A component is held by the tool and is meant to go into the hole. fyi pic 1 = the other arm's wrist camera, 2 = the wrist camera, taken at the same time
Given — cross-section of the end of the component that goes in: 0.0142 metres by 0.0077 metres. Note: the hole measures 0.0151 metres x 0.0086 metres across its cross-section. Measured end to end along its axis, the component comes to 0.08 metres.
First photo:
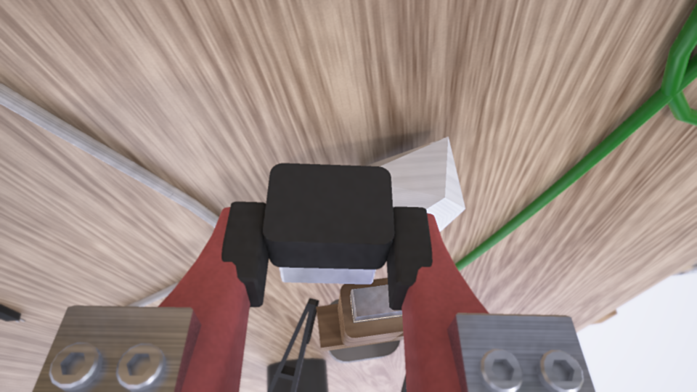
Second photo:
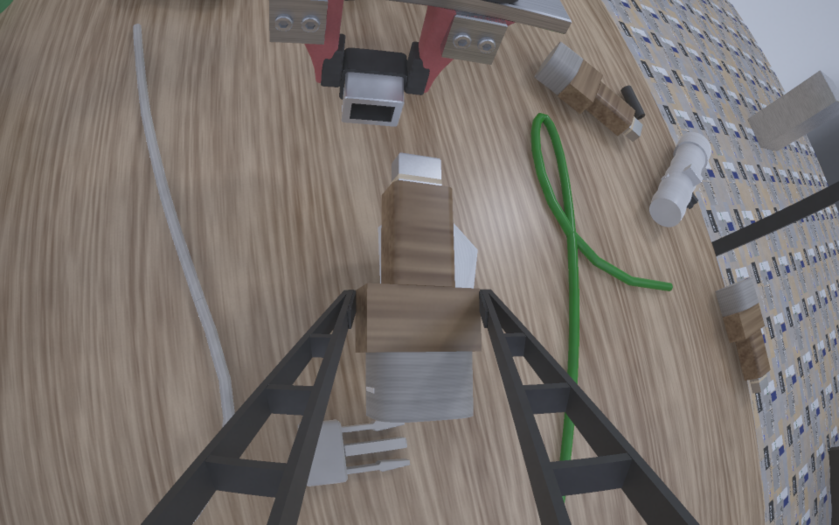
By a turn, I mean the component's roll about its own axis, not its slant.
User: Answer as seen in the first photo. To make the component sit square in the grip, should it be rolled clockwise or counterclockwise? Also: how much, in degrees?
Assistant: Clockwise, 21°
